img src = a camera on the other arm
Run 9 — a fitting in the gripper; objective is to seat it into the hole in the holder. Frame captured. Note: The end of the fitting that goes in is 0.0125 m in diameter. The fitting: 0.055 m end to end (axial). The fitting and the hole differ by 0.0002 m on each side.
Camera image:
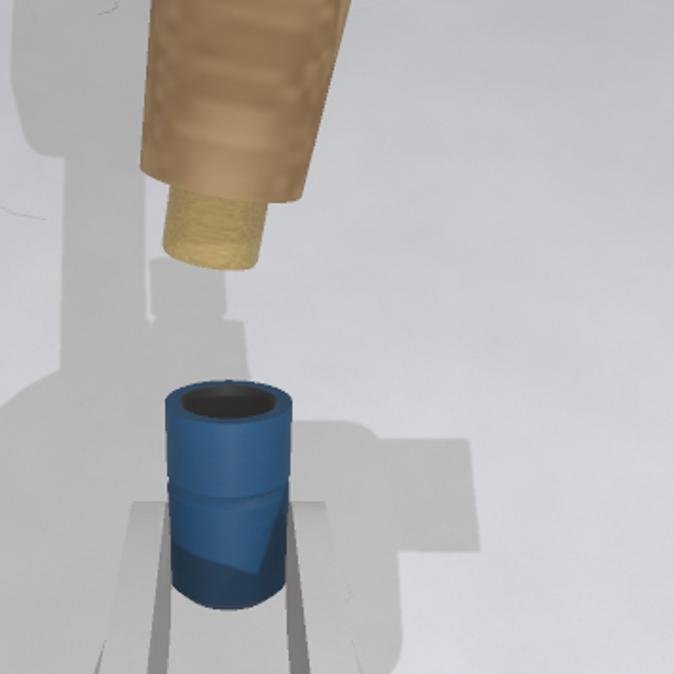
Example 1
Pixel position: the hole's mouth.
[228, 401]

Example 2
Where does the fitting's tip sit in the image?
[209, 256]

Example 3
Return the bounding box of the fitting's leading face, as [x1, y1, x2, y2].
[163, 242, 254, 270]

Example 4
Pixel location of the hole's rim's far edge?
[228, 385]

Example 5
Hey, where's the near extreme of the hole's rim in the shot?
[229, 418]

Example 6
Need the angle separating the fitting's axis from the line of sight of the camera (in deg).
76

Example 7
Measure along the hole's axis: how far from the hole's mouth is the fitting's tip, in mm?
19.1 mm

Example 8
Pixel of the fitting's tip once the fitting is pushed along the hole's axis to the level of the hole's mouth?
[210, 398]

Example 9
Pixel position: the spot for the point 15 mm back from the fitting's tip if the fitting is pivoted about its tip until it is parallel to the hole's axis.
[208, 130]

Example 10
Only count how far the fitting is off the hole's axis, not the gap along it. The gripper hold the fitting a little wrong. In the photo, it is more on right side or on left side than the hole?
Left side

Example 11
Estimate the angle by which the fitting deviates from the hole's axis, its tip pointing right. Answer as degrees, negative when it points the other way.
-10

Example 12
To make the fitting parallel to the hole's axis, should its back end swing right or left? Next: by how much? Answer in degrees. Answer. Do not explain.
10° left

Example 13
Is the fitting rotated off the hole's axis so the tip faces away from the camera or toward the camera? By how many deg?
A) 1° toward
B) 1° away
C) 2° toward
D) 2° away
D

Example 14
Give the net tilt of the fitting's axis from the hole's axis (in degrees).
10
